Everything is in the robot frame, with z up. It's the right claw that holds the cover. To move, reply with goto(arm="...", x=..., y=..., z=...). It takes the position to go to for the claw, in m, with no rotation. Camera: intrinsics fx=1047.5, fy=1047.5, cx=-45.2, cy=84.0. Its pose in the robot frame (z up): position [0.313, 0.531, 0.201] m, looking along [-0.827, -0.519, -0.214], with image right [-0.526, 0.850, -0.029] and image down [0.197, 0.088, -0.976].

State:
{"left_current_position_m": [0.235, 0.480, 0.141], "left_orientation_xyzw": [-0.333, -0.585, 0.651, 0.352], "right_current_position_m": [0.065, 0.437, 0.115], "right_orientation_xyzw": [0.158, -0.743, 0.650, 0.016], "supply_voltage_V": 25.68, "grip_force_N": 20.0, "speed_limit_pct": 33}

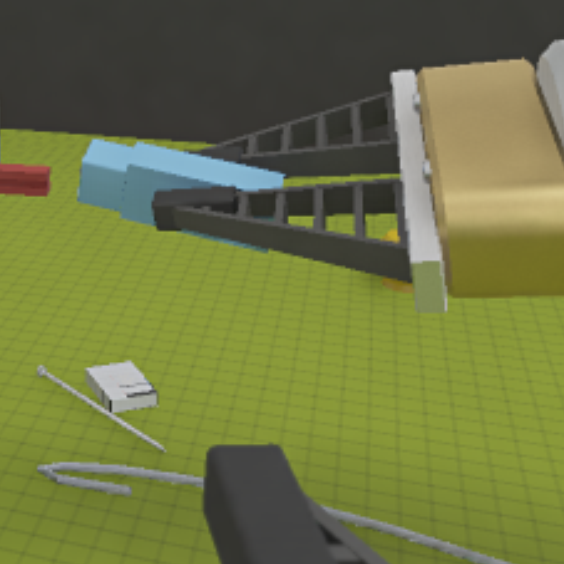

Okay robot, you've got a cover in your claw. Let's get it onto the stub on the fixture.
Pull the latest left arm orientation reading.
[-0.333, -0.585, 0.651, 0.352]
